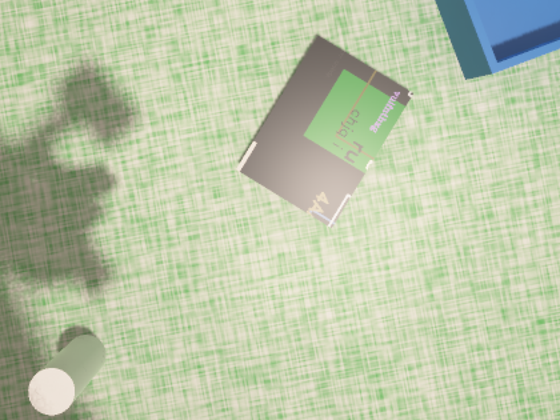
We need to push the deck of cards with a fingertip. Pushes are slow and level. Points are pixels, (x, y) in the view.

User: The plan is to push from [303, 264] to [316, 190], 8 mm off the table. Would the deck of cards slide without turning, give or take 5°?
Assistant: Yes.
